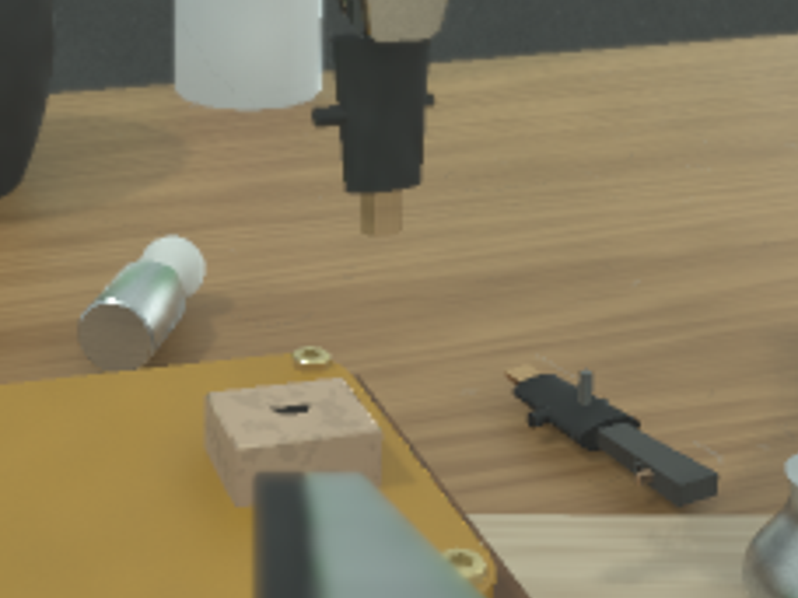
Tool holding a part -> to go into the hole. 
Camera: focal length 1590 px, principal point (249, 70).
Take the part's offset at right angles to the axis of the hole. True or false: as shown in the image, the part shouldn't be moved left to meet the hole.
False
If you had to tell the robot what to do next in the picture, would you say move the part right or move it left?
I'd say move it left.
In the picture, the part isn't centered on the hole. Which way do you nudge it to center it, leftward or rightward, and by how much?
Leftward, 11.3 mm
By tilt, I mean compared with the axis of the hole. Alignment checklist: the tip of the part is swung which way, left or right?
right
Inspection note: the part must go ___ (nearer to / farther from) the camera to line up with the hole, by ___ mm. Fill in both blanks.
Farther from, 10.2 mm
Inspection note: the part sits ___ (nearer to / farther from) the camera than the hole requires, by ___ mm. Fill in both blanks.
Nearer to, 10.2 mm
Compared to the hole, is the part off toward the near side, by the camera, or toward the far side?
Toward the near side, 10.2 mm.
